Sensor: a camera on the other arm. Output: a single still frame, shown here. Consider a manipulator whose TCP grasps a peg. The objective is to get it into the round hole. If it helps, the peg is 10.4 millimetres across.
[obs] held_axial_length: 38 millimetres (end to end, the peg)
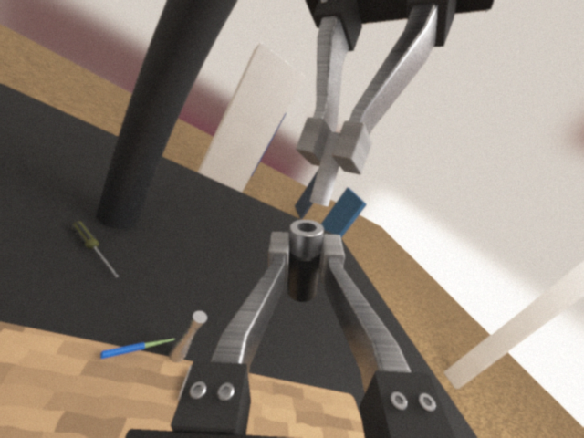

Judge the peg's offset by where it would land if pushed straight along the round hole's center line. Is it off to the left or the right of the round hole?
right
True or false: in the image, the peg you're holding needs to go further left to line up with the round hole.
True
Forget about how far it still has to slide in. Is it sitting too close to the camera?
No
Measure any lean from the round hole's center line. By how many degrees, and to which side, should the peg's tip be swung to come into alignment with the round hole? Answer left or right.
10.2 degrees, right
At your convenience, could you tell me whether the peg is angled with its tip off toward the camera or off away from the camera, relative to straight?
Toward
